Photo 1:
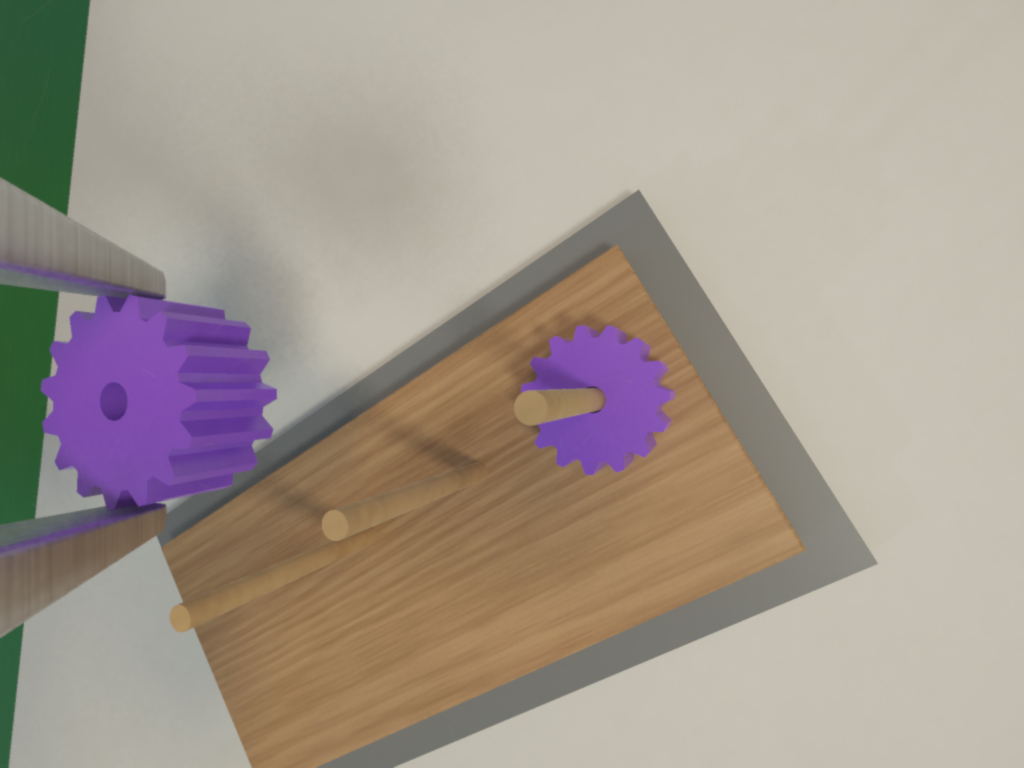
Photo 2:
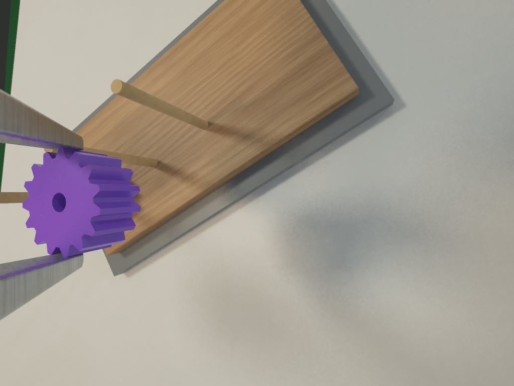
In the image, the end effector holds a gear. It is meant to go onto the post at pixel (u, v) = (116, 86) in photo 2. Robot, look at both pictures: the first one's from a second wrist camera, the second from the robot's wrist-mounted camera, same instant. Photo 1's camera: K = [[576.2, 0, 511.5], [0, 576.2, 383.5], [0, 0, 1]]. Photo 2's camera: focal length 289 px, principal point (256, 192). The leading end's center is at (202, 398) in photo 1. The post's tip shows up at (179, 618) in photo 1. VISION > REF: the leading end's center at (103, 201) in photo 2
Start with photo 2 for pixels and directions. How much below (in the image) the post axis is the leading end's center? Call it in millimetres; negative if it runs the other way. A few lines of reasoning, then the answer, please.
Leading end at (103, 201), post at (116, 86)
Gap along the axis ≈ 0.2 mm
Pushed straight on, it lands at (103, 201)
Its miss has a component of 115.1 px down in the image
Scale that way ≈ 2.83 px/mm
Offset = 115.1 / 2.83 = 40.7 mm
So: 40.7
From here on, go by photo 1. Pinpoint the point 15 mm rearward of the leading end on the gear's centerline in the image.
(122, 401)
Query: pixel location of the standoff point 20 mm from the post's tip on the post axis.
(64, 669)
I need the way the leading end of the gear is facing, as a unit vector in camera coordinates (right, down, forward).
[0.33, 0.00, 0.94]
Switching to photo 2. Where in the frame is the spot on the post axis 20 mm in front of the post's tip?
(61, 62)
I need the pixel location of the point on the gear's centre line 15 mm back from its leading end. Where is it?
(63, 202)
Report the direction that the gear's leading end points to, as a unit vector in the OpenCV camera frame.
[0.33, 0.00, 0.94]
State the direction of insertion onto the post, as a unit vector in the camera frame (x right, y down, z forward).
[0.33, 0.00, 0.94]
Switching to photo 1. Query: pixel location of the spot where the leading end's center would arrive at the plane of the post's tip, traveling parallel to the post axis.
(203, 398)
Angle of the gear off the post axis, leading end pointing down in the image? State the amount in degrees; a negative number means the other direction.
0
